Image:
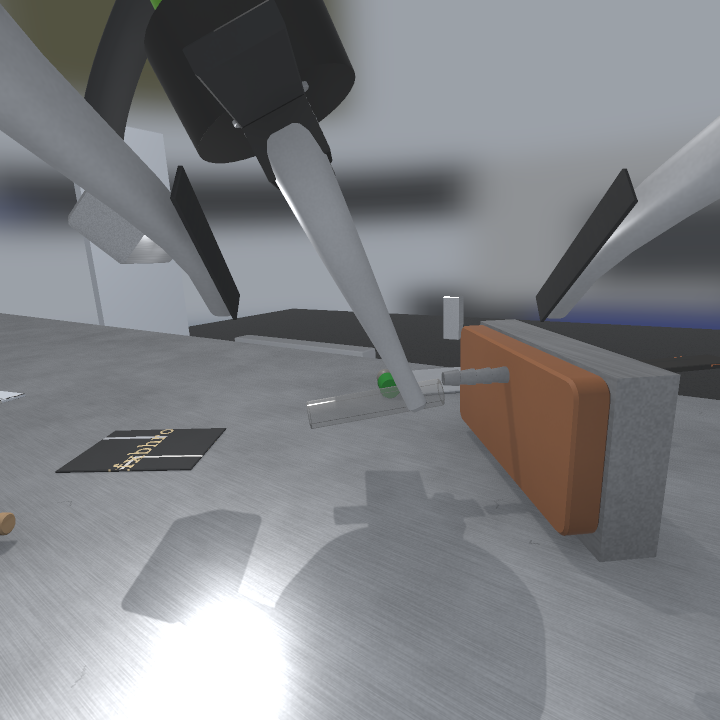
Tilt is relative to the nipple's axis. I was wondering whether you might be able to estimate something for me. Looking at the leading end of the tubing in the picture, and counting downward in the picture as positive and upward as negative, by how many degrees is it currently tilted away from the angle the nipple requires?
-6°
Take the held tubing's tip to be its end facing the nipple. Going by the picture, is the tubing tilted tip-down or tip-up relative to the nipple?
tip-up
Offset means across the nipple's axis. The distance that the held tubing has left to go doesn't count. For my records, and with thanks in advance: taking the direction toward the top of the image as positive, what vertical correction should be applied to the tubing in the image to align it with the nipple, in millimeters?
+5.3 mm
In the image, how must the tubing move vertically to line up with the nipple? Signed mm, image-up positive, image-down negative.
+5.3 mm
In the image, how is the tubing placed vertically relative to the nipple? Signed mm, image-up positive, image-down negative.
-5.3 mm
